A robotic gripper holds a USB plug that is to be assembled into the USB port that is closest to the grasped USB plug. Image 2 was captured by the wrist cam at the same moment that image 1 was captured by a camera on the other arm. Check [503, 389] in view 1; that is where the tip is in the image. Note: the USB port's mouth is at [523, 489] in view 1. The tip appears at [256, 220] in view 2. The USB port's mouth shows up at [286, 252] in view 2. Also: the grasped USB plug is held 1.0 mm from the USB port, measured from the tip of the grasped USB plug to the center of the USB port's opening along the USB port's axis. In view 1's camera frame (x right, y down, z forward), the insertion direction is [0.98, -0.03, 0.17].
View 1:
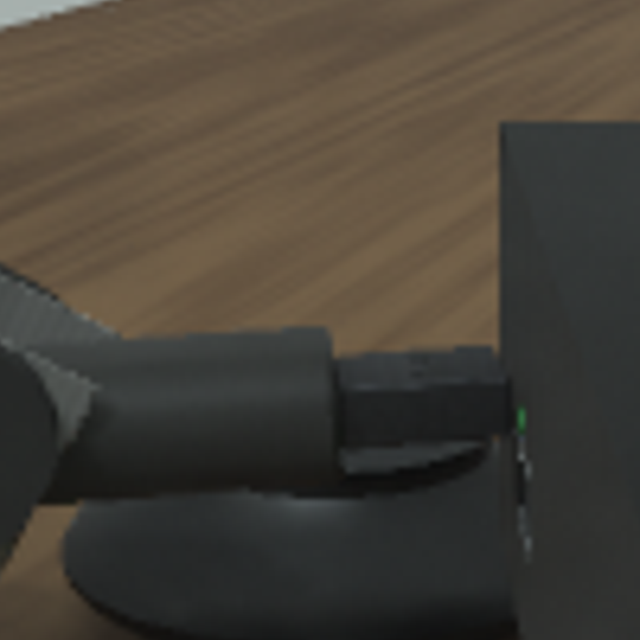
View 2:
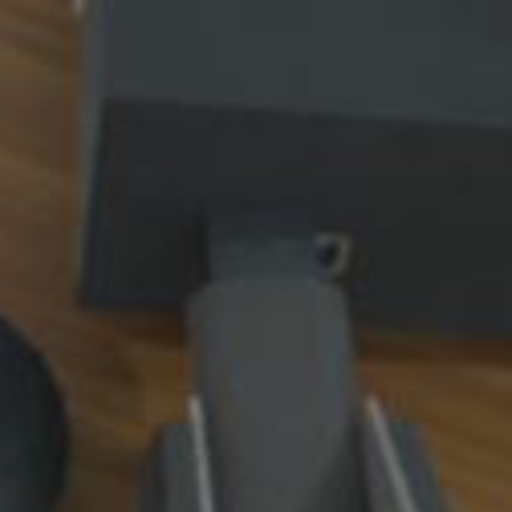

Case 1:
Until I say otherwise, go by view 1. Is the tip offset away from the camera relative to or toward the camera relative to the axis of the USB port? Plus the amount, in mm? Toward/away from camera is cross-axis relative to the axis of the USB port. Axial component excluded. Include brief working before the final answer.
View 1: tip at [503, 389], USB port at [523, 489]
View 2: tip at [256, 220], USB port at [286, 252]
Let g be the gap along the axis, d the offset away from view 1's camera, and s the offset downward in view 1
s ≈ -7.3 mm
In view 1 it looks 1.2 mm out along the axis: 1.0 g + 0.08 d = 1.2
In view 2 it looks -3.0 mm across the axis (right is positive): -0.99 d + 0.1 s = -3.0
Solving: g = 1.0 mm, d = 2.3 mm
Final answer: 2.3 mm away
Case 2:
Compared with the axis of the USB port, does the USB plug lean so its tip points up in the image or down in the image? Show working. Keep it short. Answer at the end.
Tip at [503, 389]
20 mm back along its center line: [223, 410]
If it were straight, that would be at [222, 394]
The difference has a component of 15.9 px down in the image
At about 14.06 px/mm, that's 15.9 / 14.06 = 1.1 mm
Its rear end leans asin(1.1 / 20) = 3° that way, so its tip points up in the image
Final answer: up
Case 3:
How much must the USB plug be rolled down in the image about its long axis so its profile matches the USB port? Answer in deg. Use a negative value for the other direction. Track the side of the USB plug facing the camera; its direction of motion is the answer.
6
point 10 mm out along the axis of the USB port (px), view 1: [382, 493]
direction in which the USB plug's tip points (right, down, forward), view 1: [0.98, -0.09, 0.18]
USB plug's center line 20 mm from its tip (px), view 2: [270, 363]
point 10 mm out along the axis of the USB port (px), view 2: [291, 318]
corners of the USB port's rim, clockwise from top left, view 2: [236, 234], [342, 241], [334, 270], [230, 263]
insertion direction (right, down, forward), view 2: [0.00, -0.79, 0.61]
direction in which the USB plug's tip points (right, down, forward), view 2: [-0.03, -0.82, 0.57]
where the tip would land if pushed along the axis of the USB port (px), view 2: [255, 213]
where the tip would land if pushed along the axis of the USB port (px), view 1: [518, 389]
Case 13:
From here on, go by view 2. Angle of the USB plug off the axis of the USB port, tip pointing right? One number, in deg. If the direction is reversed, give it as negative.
-1
